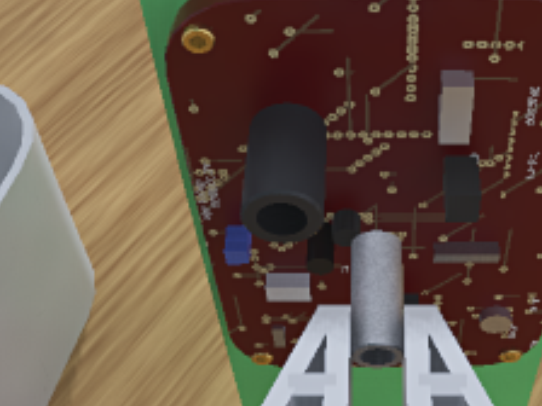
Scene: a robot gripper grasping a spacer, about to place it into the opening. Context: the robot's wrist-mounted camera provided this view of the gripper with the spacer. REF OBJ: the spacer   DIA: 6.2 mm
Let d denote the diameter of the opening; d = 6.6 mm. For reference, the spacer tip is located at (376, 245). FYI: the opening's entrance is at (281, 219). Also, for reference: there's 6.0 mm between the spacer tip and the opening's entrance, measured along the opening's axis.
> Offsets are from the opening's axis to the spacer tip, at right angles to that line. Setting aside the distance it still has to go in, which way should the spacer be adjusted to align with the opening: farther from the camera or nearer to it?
Farther

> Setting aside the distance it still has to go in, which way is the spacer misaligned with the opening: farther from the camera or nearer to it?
Nearer

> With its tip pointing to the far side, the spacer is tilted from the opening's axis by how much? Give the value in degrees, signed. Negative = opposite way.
-3.8

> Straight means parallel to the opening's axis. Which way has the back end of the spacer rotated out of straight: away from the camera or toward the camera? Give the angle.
Away from the camera, 3.8°

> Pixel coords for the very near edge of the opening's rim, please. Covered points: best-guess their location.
(281, 202)

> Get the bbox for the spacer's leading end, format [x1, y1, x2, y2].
[351, 231, 401, 259]

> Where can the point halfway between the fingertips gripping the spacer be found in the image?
(377, 325)

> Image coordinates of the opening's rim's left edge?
(256, 218)

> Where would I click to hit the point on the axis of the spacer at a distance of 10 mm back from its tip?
(377, 316)

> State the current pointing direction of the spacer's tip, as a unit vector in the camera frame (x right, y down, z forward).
[-0.01, -0.88, 0.47]

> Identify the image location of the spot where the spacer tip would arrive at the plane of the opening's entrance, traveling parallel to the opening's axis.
(376, 207)
